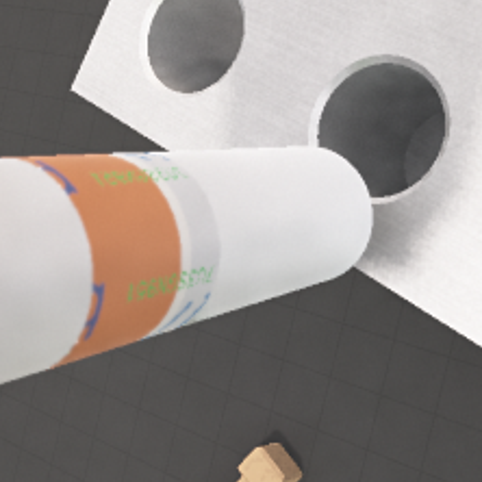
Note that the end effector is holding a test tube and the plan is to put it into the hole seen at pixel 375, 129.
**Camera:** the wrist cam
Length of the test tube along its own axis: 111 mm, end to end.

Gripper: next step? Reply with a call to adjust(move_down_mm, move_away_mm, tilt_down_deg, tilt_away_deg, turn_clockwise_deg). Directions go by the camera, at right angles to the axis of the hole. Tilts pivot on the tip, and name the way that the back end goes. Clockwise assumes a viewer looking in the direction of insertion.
adjust(-19.9, -3.3, -9, 4, 0)
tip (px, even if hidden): (310,214)
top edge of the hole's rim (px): (396,62)
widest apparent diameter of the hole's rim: 139 px
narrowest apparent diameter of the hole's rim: 124 px
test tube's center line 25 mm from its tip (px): (246,225)
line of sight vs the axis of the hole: 26 degrees
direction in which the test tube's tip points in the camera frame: [0.57, -0.08, 0.81]
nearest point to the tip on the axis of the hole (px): (355,120)
